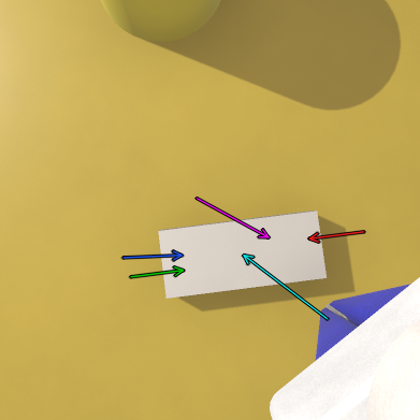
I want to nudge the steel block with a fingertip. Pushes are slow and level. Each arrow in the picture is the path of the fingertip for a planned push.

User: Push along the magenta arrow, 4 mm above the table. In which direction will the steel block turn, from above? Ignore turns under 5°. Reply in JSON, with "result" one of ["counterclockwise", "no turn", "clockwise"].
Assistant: {"result": "clockwise"}
